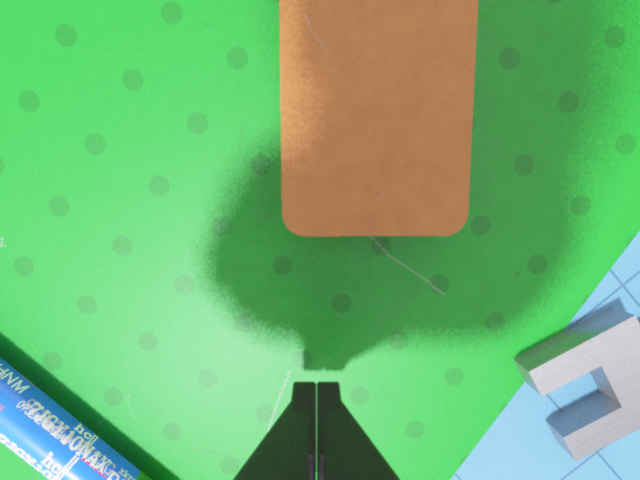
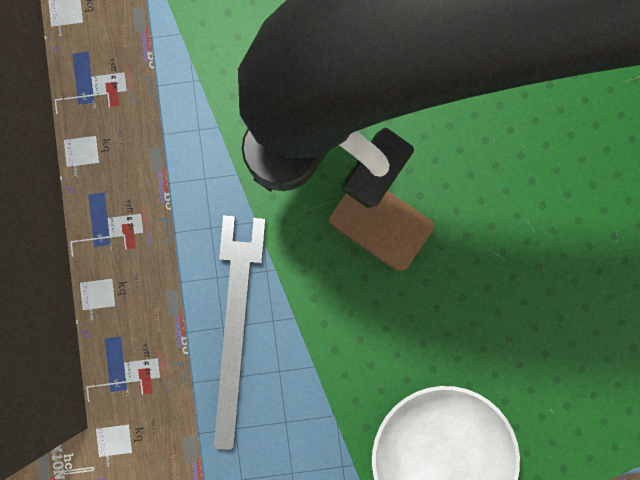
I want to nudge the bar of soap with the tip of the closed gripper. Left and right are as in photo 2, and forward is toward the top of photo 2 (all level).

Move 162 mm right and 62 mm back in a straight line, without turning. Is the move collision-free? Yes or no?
No
